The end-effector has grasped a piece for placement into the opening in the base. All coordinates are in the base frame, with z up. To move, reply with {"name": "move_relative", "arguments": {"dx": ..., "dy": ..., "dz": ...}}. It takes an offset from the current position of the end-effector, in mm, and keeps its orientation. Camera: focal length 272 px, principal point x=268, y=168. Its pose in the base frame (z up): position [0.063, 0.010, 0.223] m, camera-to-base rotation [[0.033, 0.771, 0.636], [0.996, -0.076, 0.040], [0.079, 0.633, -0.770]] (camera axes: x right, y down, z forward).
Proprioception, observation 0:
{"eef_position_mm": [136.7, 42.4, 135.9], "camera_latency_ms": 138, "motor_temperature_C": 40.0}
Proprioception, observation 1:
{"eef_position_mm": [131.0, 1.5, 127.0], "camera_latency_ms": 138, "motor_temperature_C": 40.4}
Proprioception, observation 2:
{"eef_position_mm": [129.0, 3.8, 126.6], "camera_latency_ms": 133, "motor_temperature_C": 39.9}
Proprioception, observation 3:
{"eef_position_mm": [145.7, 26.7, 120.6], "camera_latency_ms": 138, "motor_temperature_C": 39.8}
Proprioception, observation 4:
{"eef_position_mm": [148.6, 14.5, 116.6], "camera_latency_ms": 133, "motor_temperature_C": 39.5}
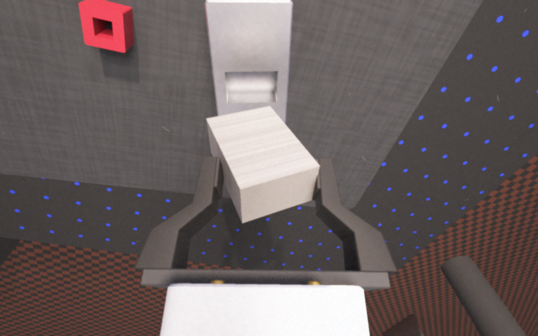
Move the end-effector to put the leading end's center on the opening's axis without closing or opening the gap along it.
{"name": "move_relative", "arguments": {"dx": -1.1, "dy": 8.7, "dz": 0.0}}
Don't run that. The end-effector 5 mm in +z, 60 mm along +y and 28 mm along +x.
{"name": "move_relative", "arguments": {"dx": 28.0, "dy": 60.0, "dz": 5.0}}
